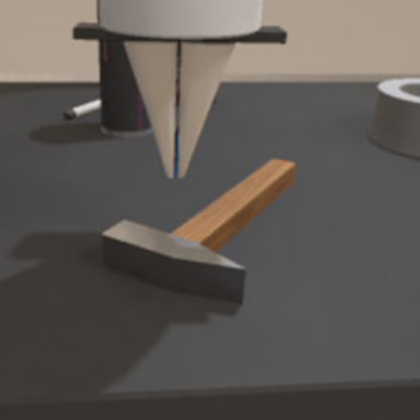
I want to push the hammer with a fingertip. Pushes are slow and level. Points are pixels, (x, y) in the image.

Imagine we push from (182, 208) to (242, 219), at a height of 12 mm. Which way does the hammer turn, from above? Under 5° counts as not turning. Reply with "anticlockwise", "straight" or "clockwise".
clockwise
